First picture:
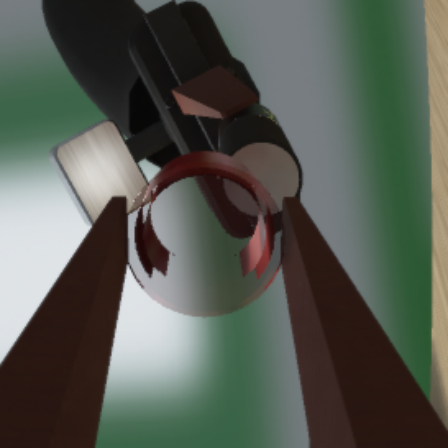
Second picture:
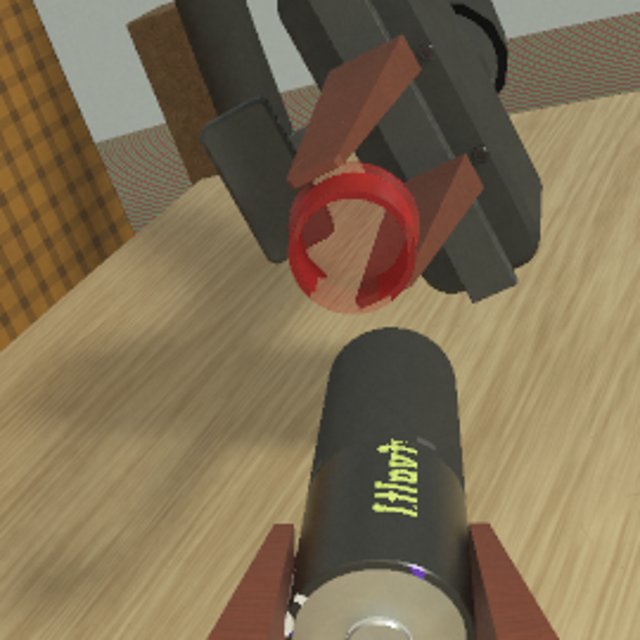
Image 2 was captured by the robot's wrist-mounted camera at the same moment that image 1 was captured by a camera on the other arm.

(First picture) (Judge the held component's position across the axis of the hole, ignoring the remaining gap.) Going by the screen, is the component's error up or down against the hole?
The error is down on the screen.
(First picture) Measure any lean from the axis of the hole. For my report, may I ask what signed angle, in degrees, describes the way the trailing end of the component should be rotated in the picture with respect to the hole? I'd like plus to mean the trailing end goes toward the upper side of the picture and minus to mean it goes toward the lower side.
-2°
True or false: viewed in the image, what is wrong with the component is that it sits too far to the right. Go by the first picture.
True
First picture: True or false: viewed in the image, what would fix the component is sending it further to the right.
False
